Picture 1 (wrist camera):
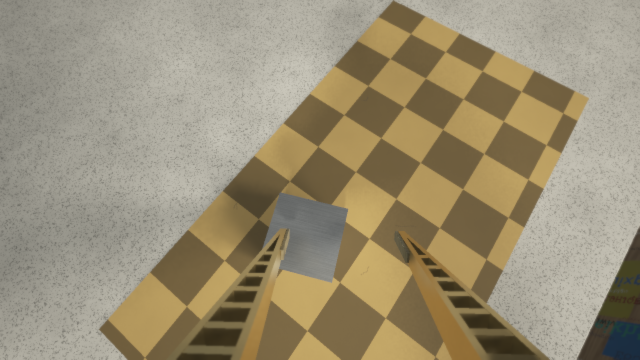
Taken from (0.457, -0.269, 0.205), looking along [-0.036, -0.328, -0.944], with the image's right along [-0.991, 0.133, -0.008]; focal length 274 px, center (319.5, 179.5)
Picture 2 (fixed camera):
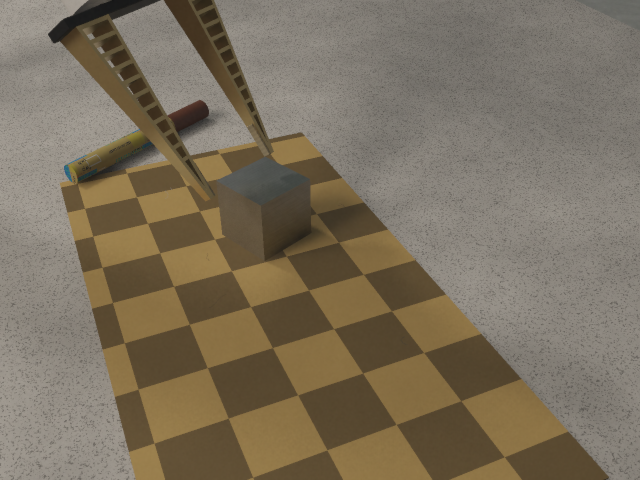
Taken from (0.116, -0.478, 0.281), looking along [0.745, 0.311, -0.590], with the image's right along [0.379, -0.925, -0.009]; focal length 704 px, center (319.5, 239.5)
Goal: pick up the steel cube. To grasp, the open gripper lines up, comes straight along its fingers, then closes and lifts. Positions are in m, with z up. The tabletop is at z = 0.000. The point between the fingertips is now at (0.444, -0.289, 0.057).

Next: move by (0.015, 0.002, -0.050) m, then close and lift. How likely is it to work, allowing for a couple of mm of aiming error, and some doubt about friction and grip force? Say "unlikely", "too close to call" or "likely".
unlikely

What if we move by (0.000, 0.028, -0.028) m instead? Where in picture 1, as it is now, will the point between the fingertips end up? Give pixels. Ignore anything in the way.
(346, 287)

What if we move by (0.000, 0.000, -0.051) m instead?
(337, 244)

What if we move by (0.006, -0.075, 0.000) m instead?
(313, 115)

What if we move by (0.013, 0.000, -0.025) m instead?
(318, 242)

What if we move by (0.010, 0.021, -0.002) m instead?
(329, 277)

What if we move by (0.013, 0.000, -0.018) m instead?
(318, 241)

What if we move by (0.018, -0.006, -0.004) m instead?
(307, 228)

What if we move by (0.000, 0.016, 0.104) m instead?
(402, 243)
